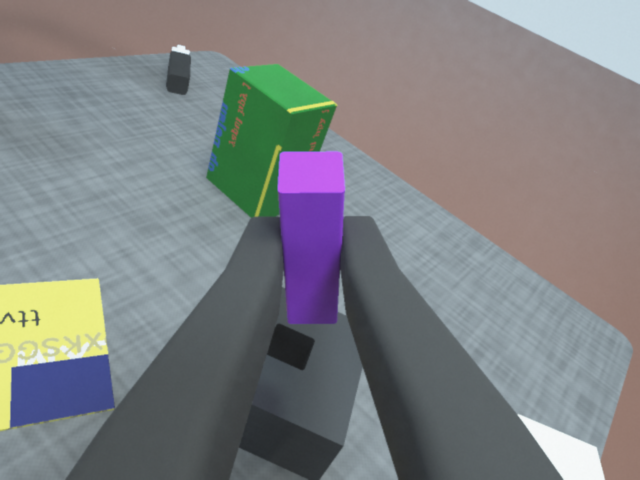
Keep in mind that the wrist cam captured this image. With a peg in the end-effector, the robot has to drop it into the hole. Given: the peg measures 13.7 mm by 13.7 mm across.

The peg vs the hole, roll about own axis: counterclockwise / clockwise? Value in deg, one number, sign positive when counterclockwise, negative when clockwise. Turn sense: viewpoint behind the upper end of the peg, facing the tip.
18

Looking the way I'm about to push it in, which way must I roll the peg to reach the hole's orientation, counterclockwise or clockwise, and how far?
Clockwise, 18°.

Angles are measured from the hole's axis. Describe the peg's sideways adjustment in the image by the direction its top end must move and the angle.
Right, 15°

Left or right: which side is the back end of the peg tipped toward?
Left

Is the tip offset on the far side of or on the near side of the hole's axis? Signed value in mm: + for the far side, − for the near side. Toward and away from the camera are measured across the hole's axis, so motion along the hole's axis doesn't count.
-5

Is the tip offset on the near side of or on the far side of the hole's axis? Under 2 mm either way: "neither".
near side

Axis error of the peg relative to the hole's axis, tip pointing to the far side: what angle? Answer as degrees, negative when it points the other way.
13

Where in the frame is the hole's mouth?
(290, 346)

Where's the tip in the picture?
(312, 303)

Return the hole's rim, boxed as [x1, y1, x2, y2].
[262, 322, 315, 371]

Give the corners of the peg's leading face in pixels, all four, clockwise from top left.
(288, 284), (335, 284), (337, 323), (287, 324)

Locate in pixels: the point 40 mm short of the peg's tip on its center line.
(311, 198)

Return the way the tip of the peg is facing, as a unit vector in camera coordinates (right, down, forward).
[0.00, 0.69, 0.72]

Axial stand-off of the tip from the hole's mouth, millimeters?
26 mm

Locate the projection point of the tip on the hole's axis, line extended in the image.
(314, 292)

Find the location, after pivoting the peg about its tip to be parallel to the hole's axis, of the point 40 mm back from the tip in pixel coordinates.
(364, 191)

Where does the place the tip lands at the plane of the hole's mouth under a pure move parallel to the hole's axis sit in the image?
(287, 357)
